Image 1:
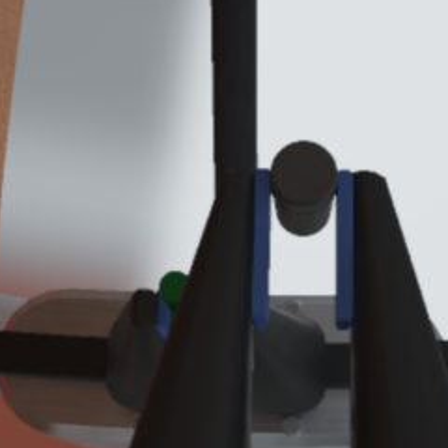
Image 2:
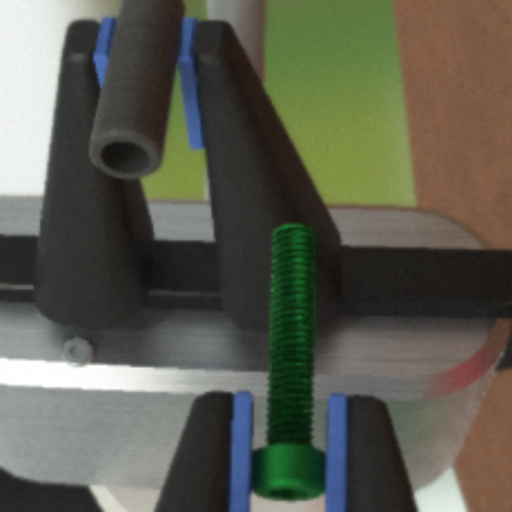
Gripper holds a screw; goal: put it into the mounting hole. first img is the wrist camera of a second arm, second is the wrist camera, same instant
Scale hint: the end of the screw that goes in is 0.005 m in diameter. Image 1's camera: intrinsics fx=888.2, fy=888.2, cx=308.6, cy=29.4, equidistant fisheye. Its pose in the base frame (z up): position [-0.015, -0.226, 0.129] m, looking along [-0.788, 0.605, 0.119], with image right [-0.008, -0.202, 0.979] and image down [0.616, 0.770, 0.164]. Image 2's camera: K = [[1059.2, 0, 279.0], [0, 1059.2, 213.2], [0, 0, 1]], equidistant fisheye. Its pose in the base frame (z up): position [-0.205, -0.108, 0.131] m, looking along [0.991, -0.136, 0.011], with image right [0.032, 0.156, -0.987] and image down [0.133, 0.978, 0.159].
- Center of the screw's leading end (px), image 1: [175, 286]
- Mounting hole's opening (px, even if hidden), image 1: [303, 210]
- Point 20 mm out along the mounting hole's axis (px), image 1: [303, 232]
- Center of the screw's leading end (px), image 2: [294, 233]
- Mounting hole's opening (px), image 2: [125, 157]
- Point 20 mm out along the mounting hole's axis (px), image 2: [97, 319]
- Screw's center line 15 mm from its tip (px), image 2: [291, 359]
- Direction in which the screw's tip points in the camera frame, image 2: [0.03, -0.88, 0.48]
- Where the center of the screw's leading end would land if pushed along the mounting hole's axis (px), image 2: [294, 227]
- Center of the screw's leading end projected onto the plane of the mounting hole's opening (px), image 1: [174, 285]
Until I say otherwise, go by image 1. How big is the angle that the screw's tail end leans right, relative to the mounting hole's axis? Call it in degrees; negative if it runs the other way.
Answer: -1
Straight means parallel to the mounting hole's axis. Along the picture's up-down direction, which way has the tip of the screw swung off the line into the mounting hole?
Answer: Upward
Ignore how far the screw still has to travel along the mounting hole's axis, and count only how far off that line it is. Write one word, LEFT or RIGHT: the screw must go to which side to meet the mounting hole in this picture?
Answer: RIGHT
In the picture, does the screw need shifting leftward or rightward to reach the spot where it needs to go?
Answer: It needs shifting rightward.
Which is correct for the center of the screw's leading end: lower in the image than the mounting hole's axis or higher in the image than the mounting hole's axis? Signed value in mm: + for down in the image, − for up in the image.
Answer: +11.1
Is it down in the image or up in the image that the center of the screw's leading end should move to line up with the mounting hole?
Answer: Up
